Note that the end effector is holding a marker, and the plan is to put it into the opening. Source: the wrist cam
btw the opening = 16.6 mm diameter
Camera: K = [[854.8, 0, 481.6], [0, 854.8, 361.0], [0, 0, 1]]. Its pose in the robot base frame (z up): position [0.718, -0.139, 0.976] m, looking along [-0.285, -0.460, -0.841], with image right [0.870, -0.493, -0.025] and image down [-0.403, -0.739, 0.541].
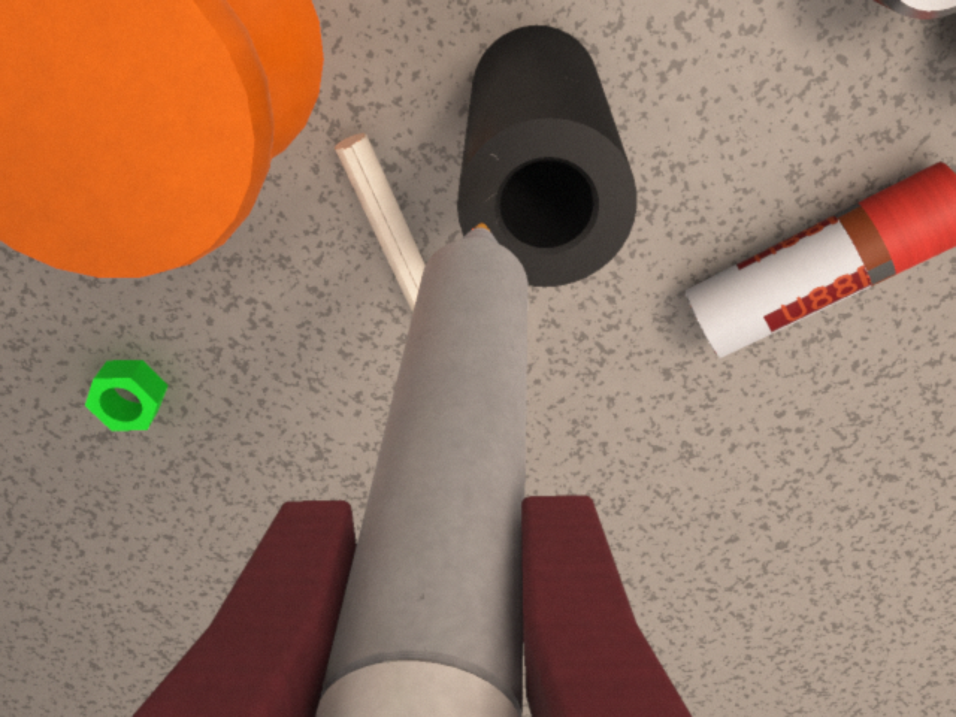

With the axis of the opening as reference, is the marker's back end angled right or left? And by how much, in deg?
left, 2°
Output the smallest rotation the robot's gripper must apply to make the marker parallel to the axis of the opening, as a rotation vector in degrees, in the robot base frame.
[1, 1, 0]
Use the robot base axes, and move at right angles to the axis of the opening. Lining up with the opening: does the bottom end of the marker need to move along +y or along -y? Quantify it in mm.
-y, 4.9 mm
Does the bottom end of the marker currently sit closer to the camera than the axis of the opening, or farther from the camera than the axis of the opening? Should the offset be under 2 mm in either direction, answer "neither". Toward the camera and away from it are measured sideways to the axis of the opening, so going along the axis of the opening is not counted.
neither
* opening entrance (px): [546, 207]
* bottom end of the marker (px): [481, 227]
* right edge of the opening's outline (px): [593, 206]
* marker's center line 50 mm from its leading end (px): [460, 397]
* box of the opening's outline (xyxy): [499, 162, 593, 250]
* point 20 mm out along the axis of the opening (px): [551, 257]
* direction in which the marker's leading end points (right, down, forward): [0.05, -0.54, 0.84]
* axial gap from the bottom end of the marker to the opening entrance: 7.3 mm
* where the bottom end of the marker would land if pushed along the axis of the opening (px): [482, 210]
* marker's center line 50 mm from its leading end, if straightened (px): [471, 397]
